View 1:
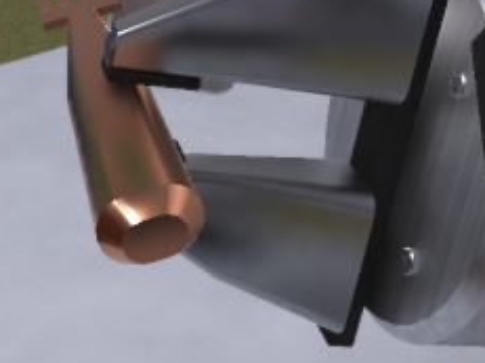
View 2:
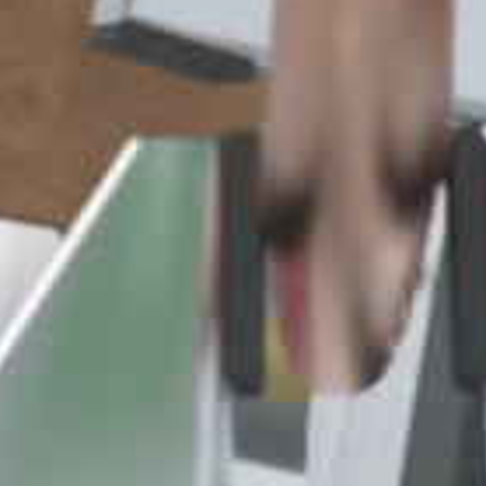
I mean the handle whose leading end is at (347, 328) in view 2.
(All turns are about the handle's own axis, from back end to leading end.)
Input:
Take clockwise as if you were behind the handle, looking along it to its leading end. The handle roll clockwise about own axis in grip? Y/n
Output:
yes
